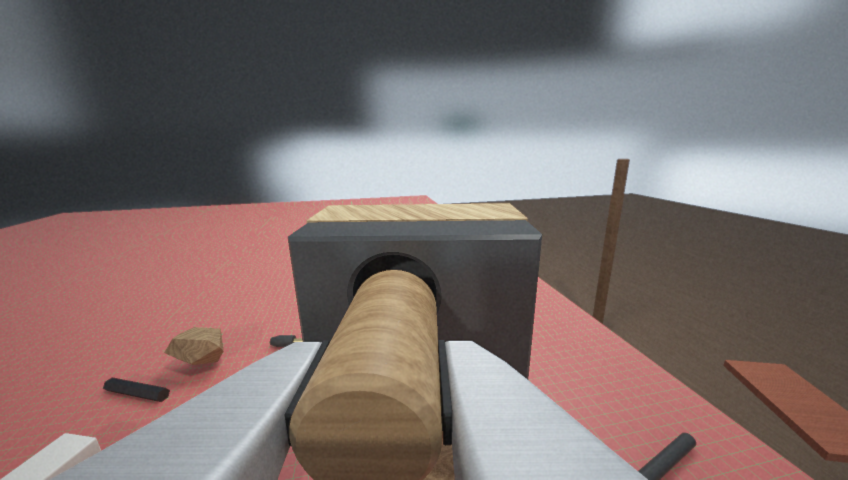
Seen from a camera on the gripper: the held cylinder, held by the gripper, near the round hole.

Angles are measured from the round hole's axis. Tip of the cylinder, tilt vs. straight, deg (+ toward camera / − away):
-3°

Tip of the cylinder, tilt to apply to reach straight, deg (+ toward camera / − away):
3°

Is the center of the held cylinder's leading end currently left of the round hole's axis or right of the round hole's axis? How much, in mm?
1.2 mm right

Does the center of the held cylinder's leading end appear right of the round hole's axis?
yes

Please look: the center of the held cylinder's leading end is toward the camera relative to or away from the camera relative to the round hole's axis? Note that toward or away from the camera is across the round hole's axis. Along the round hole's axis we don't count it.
away

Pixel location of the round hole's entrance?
(394, 296)

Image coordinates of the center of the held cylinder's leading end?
(395, 306)

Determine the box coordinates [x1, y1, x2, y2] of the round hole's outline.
[351, 256, 436, 333]

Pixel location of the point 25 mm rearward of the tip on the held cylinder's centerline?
(386, 347)

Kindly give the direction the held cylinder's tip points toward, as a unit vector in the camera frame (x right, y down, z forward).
[0.02, -0.25, 0.97]

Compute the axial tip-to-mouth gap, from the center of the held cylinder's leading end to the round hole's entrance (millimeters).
3.5

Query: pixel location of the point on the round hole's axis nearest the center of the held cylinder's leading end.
(393, 301)

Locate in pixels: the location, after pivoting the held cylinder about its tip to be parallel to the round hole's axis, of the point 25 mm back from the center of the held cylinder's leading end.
(386, 351)

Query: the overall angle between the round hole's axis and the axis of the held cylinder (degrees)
3
